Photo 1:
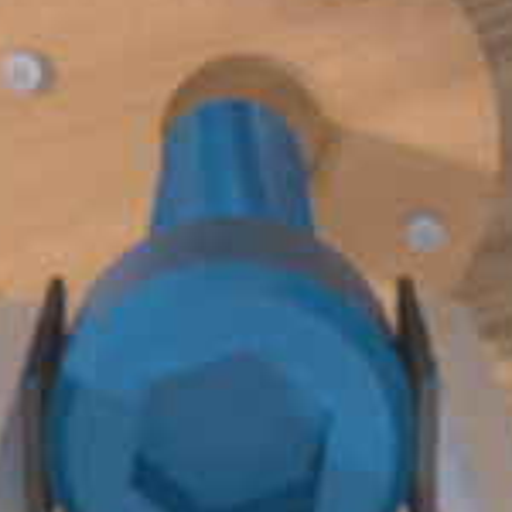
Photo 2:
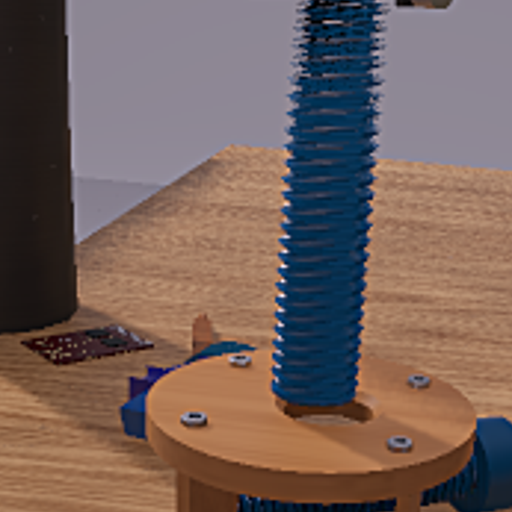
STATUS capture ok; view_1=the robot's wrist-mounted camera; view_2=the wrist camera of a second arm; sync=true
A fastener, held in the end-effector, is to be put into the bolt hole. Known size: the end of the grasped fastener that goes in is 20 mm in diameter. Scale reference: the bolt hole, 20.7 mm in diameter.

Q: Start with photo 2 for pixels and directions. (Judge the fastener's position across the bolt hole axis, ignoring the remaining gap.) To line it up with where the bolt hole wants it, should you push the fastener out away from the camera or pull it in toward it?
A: Push out
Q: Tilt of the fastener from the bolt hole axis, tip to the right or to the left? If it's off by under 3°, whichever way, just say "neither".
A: neither
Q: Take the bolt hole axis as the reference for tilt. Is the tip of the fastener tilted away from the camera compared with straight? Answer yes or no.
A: no
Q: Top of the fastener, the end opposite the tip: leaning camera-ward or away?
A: Away
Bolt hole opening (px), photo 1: [250, 140]
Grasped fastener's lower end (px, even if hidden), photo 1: [231, 167]
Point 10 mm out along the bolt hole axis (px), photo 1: [250, 159]
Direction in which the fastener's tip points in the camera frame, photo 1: [0.00, -0.17, 0.99]
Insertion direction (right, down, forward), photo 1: [0.00, -0.21, 0.98]
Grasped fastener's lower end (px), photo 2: [313, 393]
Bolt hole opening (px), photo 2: [329, 404]
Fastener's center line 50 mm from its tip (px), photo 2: [330, 164]
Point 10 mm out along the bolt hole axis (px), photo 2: [331, 363]
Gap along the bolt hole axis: 2.9 mm
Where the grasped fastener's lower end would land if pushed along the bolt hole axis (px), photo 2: [313, 405]
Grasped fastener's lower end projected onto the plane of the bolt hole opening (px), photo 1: [231, 161]
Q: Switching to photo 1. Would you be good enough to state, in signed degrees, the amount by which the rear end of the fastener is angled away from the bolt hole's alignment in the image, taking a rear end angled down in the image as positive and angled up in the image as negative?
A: -2°
